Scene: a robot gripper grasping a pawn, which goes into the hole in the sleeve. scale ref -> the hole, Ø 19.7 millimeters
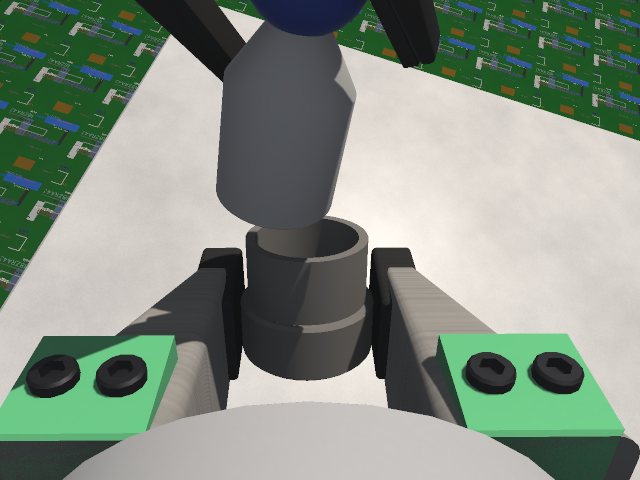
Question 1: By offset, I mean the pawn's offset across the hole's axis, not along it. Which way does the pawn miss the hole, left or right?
left
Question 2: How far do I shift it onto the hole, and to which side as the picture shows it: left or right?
6 mm to the right
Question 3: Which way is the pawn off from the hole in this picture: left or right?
left
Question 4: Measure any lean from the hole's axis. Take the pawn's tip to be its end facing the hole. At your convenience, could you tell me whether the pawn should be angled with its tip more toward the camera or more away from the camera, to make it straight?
Toward
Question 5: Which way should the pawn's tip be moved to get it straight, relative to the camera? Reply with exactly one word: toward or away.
toward
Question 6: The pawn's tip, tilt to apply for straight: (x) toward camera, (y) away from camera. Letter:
x
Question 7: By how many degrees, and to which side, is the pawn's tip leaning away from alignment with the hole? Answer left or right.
9 degrees, left
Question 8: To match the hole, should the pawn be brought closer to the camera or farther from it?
Farther
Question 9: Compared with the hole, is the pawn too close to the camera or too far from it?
Too close
